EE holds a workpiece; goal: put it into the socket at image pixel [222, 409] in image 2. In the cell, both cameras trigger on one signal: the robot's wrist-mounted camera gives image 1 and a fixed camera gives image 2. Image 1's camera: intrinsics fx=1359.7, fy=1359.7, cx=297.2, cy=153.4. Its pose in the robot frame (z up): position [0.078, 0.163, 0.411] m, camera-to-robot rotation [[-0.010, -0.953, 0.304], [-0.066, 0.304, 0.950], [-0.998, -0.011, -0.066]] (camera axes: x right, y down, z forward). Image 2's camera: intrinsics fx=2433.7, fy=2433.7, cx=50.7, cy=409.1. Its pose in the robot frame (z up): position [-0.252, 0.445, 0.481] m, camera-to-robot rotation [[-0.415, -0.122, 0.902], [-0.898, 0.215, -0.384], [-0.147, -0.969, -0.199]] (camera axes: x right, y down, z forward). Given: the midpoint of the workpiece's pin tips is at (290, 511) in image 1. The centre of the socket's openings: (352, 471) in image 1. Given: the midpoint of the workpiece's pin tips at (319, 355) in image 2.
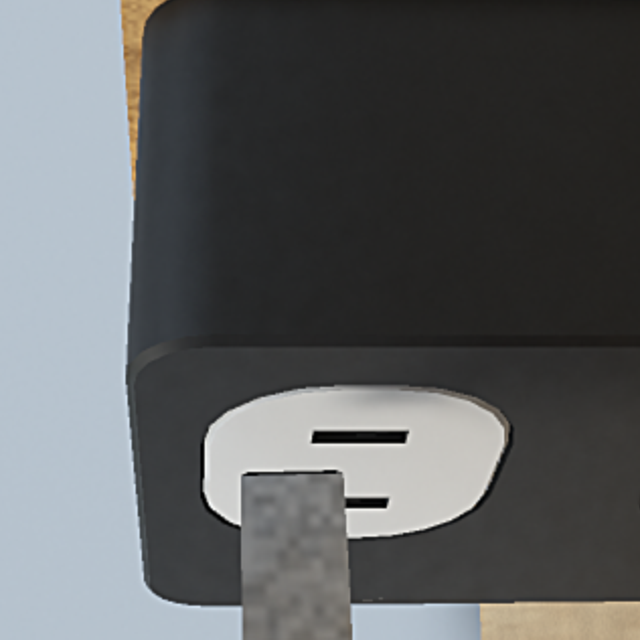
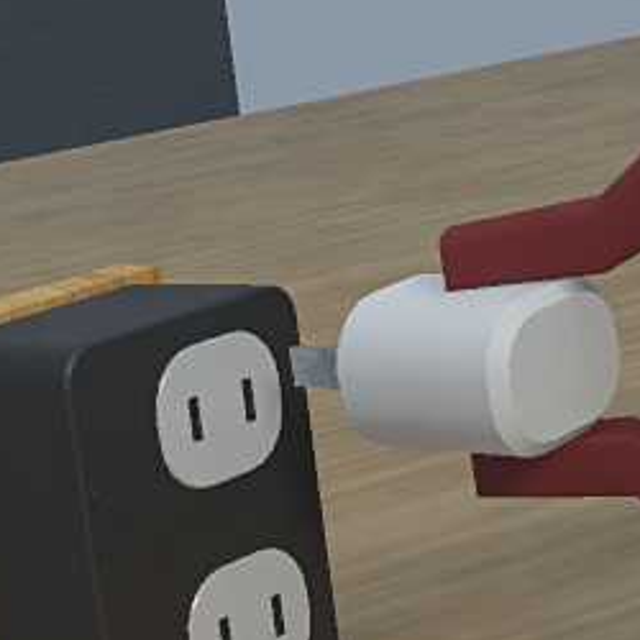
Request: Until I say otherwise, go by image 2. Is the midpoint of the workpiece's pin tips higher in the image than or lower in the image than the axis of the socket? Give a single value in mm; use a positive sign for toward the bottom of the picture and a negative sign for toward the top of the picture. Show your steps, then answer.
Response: Tip at (319, 355), socket at (222, 409)
Gap along the axis ≈ 9.0 mm
Pushed straight in, it lands at (277, 353)
Its miss has a component of 59.0 px toward the top of the picture
Scale that way ≈ 6.2 px/mm
Offset = 59.0 / 6.2 = 9.5 mm
=> -9.5
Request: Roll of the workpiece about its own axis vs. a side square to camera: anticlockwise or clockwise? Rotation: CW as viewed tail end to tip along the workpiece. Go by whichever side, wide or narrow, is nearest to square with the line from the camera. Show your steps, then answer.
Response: Across its tip, its midline runs from (316, 336) to (322, 373)
Square to the camera, that would run from (320, 335) to (318, 374)
So it's rolled about 18° anticlockwise
=> anticlockwise
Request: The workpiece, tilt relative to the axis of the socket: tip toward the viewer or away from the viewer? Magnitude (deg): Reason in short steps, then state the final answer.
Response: If it were straight, the workpiece would be seen about 49° from end-on
It's seen about 49° from end-on
Its tail end leans 49 - 49 = 0°
=> 0°
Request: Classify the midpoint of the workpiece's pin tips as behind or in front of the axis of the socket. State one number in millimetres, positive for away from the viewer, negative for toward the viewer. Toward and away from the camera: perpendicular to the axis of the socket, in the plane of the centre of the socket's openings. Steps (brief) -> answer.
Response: Image 2: tip at (319, 355), socket at (222, 409)
Image 1: tip at (290, 511), socket at (352, 471)
Let g be the gap along the axis, d the offset away from image 2's camera, and s the offset downward in image 2
s ≈ -9.5 mm
In image 2 it looks 14.9 mm out along the axis: 0.73 g + 0.68 d + 0.01 s = 14.9
In image 1 it looks 2.4 mm out along the axis: 0.92 g - 0.36 d + 0.15 s = 2.4
Solving: g = 9.0 mm, d = 12.4 mm
=> 12.4
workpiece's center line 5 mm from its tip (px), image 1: (293, 587)
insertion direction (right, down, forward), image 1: [-0.03, -0.80, 0.59]
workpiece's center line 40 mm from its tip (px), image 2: (522, 364)
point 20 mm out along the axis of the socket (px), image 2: (317, 415)
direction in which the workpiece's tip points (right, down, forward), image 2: [-0.67, -0.05, 0.74]
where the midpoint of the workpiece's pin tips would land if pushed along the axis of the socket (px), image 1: (287, 387)
